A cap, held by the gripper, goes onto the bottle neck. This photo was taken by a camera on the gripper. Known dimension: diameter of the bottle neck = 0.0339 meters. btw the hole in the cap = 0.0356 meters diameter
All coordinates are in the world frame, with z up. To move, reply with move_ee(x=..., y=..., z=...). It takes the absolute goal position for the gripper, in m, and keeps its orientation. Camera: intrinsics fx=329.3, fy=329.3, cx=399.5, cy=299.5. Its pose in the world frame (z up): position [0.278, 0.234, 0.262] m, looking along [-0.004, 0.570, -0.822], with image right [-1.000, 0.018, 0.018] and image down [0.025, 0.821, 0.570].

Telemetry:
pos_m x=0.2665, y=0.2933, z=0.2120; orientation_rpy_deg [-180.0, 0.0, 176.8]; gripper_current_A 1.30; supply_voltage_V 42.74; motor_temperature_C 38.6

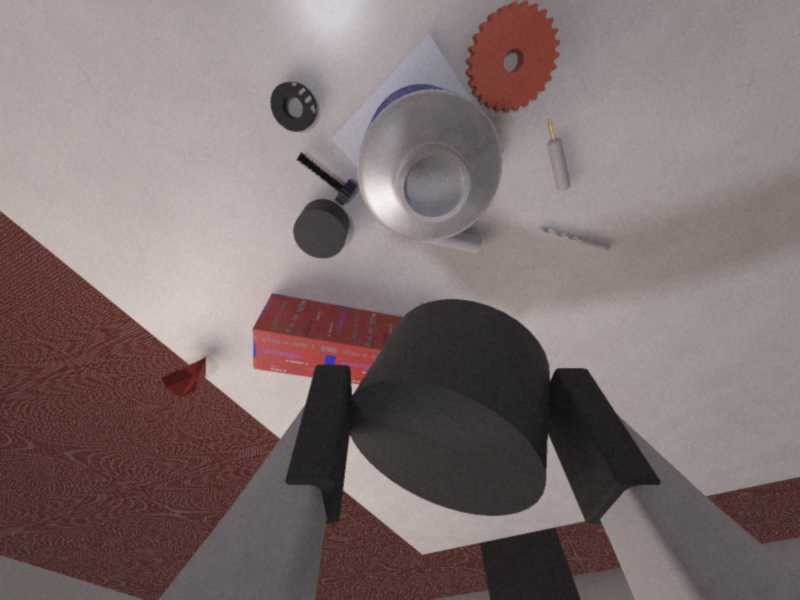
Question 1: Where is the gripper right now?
x=0.2665, y=0.2933, z=0.2120
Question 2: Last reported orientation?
[-180.0, 0.0, 176.8]
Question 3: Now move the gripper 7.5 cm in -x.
move_ee(x=0.1915, y=0.2933, z=0.2120)
